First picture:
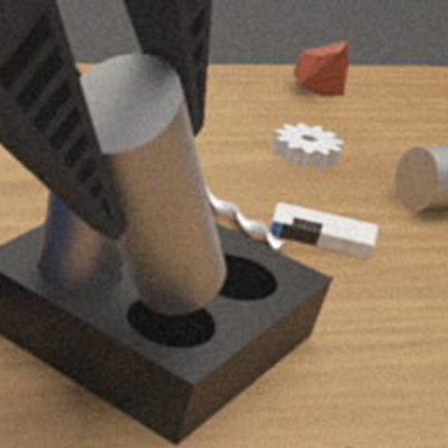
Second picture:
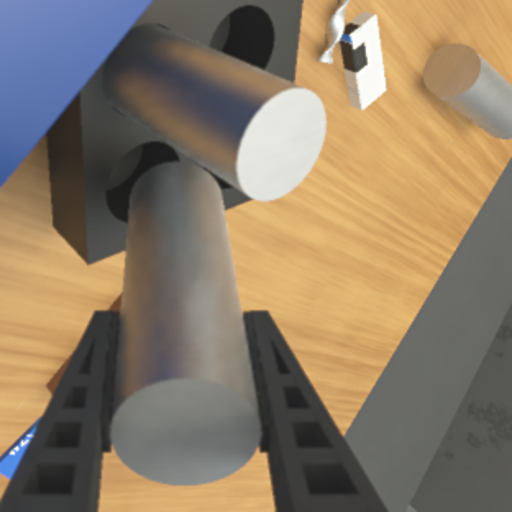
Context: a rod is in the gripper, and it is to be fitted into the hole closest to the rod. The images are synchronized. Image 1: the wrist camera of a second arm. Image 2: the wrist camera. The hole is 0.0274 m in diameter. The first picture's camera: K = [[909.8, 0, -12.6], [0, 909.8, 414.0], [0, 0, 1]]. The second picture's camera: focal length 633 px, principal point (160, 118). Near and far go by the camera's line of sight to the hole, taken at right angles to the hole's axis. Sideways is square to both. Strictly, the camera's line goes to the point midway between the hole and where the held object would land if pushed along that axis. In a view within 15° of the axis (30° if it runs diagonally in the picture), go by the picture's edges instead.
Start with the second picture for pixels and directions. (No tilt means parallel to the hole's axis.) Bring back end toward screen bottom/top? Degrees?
Toward screen top, 24°
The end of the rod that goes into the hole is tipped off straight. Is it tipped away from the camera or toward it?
away
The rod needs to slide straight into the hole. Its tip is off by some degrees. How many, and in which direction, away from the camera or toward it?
26 degrees, away from the camera.
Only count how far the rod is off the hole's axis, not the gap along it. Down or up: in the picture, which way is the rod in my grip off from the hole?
up
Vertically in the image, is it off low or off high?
High
